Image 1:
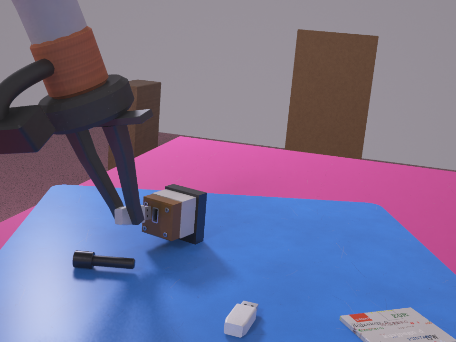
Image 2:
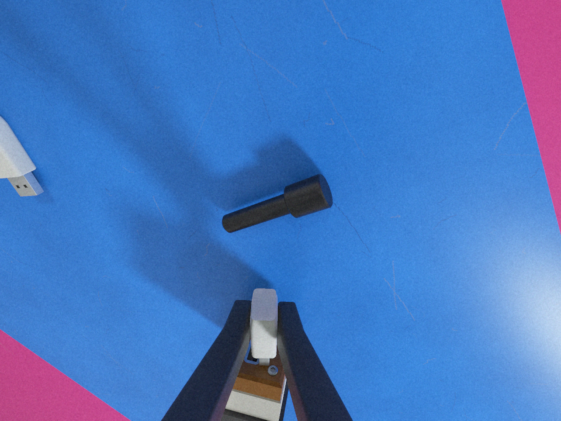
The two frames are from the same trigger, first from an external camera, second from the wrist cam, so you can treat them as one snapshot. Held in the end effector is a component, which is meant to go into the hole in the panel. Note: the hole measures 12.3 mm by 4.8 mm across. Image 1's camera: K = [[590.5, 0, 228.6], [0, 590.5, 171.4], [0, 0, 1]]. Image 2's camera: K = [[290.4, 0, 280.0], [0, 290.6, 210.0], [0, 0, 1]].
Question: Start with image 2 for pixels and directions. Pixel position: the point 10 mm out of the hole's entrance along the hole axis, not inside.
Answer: (255, 336)
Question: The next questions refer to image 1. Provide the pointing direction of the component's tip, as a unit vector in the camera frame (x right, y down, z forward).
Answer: [0.51, -0.03, 0.86]
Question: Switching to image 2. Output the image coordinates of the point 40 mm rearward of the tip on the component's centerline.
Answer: (264, 306)
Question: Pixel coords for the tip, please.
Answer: (264, 351)
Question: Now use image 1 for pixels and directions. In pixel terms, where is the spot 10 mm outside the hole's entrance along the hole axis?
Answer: (148, 217)
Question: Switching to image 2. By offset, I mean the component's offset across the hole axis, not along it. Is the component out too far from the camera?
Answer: No
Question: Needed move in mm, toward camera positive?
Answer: -2.8 mm
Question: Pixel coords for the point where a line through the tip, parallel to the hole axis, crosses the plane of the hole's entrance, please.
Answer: (264, 354)
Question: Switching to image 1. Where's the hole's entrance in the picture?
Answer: (155, 215)
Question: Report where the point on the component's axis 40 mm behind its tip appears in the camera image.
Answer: (119, 216)
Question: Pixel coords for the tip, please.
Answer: (149, 212)
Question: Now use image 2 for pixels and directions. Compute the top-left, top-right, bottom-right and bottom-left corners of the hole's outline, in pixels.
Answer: (254, 336), (263, 338), (256, 362), (246, 359)
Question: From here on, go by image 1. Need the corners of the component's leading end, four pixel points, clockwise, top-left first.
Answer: (147, 206), (151, 206), (151, 219), (147, 219)
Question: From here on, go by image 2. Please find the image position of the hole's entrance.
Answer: (255, 348)
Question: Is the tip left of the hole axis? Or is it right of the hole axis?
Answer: right
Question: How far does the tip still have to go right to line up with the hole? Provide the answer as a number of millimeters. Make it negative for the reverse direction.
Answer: -4.6
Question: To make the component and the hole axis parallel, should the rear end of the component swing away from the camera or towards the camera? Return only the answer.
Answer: away
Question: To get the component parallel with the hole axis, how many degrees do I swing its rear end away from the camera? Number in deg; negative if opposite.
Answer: 7.5
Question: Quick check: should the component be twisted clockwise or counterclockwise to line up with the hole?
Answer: clockwise
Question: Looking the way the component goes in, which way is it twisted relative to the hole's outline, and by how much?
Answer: Counterclockwise, 12.2°
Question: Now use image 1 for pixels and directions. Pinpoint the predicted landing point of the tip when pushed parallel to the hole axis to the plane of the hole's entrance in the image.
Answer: (151, 212)
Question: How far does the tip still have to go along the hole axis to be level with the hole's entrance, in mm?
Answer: 2.2 mm
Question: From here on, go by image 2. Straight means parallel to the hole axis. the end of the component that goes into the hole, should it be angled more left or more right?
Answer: left
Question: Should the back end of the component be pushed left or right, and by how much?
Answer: Right, 2.2°
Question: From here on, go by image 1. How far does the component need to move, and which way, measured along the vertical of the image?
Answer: 3.9 mm toward the bottom
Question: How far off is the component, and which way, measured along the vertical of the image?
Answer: 3.9 mm toward the top
